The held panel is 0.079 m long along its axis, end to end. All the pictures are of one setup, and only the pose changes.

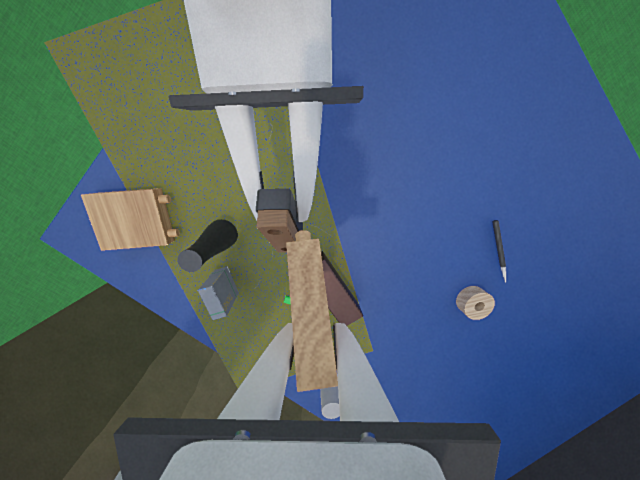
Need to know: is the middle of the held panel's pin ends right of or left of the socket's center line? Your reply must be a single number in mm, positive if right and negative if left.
16.0
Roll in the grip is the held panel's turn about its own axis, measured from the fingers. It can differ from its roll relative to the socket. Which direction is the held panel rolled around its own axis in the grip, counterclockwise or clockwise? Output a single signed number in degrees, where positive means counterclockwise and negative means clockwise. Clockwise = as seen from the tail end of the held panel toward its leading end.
0
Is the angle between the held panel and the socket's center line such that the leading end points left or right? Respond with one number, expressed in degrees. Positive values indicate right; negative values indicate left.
-7
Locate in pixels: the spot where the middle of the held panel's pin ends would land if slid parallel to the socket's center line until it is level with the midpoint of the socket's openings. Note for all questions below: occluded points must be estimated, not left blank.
[305, 239]
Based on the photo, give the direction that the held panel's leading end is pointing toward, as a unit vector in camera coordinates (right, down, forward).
[-0.12, -0.91, 0.41]

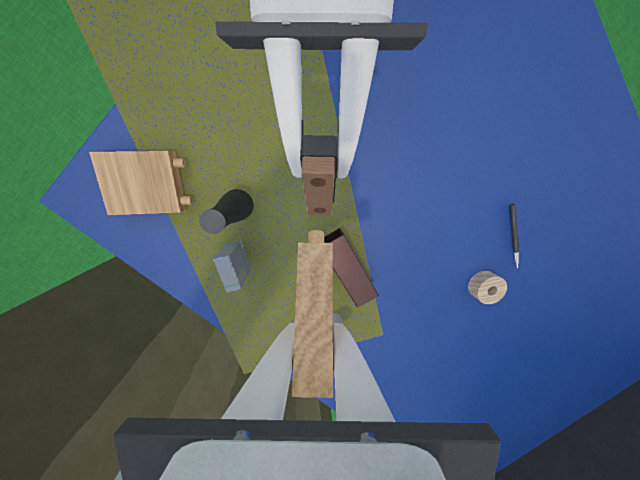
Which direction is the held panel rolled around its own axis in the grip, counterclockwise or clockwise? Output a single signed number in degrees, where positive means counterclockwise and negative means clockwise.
0
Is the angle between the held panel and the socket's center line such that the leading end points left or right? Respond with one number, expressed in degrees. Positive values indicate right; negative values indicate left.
-1
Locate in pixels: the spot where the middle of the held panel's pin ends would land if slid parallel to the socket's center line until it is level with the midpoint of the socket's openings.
[318, 202]
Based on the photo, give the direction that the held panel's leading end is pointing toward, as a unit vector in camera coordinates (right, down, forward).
[0.01, -0.95, 0.30]

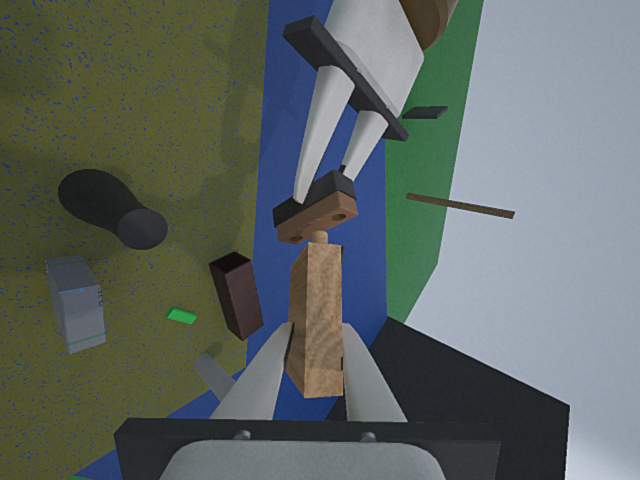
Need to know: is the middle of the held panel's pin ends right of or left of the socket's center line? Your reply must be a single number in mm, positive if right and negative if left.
-3.6
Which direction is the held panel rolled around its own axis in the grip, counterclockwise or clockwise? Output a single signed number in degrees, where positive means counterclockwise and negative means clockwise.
-16
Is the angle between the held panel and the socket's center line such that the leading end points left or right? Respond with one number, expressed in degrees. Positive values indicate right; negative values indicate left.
10
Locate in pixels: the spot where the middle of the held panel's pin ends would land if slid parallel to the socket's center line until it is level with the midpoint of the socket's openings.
[310, 231]
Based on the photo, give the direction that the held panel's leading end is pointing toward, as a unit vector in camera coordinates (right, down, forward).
[0.01, -0.95, 0.30]
